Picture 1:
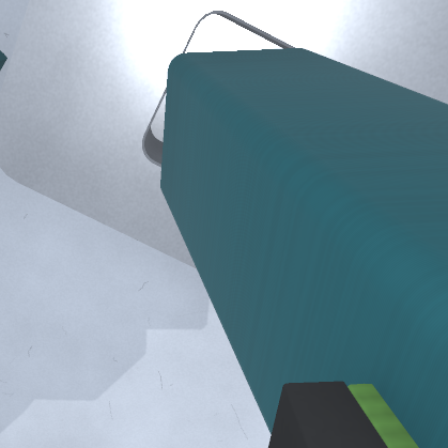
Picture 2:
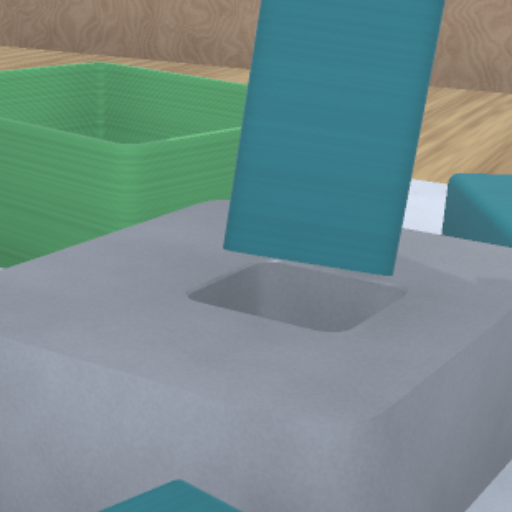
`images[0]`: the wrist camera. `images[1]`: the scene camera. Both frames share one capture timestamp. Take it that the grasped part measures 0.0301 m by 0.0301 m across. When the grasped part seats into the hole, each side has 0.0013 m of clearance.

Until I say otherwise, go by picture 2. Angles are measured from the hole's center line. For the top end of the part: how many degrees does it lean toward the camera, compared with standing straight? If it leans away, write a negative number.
-11°

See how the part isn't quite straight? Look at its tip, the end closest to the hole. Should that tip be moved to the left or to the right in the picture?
Right

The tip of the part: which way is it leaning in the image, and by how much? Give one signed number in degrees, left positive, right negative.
5°

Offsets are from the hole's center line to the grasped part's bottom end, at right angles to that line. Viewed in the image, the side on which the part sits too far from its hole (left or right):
Right

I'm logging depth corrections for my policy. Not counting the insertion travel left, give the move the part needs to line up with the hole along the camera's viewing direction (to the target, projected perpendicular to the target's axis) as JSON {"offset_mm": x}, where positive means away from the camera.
{"offset_mm": 0.7}

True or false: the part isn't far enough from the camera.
True
